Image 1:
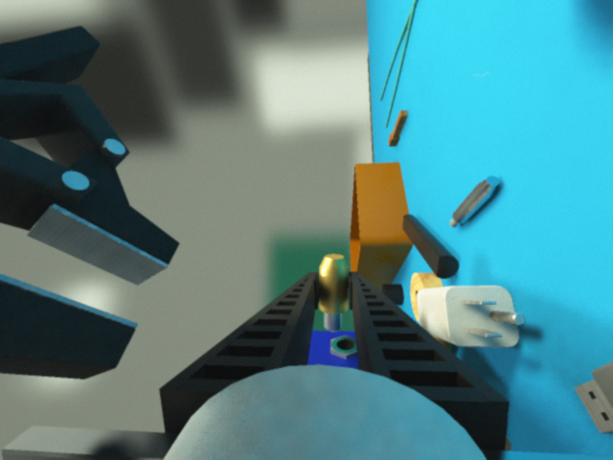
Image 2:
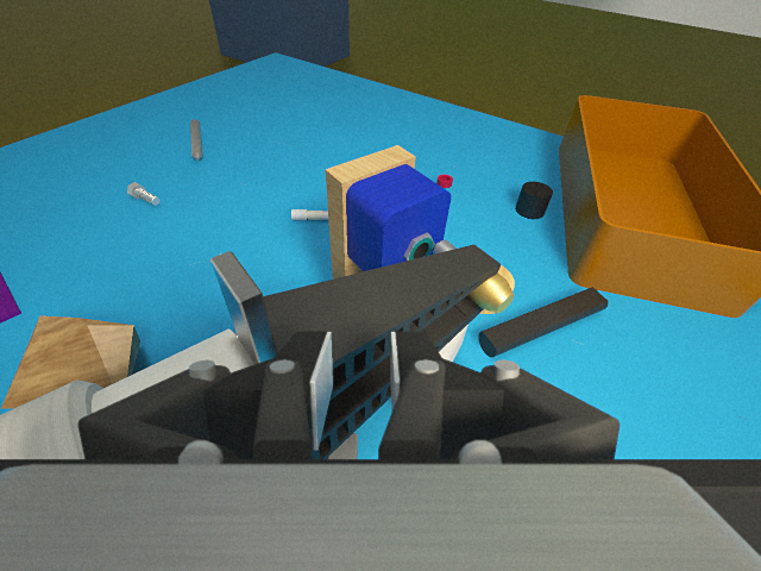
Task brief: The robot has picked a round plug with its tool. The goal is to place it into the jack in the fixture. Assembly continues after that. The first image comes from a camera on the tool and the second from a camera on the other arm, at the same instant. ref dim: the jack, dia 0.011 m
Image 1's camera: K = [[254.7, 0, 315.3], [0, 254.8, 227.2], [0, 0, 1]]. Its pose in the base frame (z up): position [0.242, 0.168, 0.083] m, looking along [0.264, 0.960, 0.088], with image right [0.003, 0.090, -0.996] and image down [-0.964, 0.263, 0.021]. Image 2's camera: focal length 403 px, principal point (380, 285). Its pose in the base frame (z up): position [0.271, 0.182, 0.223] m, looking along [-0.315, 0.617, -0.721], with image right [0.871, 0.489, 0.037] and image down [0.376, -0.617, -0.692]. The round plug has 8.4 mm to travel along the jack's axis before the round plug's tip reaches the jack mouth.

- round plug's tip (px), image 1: (332, 328)
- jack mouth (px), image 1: (345, 344)
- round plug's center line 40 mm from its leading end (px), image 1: (334, 266)
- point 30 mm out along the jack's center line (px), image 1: (344, 297)
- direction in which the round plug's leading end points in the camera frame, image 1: [-0.01, 0.99, 0.15]
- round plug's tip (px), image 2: (438, 246)
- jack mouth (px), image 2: (421, 251)
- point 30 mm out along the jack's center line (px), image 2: (460, 284)
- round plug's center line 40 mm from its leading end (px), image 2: (496, 296)
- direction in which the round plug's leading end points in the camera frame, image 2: [-0.60, -0.62, 0.50]
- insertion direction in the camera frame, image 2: [-0.60, -0.59, 0.54]
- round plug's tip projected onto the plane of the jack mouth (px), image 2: (427, 238)
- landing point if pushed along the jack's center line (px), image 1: (333, 341)

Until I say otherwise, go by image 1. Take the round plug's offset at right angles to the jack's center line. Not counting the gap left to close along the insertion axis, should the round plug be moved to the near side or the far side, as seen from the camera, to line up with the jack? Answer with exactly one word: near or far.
near

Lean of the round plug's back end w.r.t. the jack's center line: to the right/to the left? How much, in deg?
right, 3 deg

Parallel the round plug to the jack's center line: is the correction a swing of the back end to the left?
yes

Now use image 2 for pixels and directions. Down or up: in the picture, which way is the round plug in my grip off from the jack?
up

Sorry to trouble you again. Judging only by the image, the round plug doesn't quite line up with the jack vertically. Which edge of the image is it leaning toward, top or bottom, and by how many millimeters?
Top, 7.6 mm
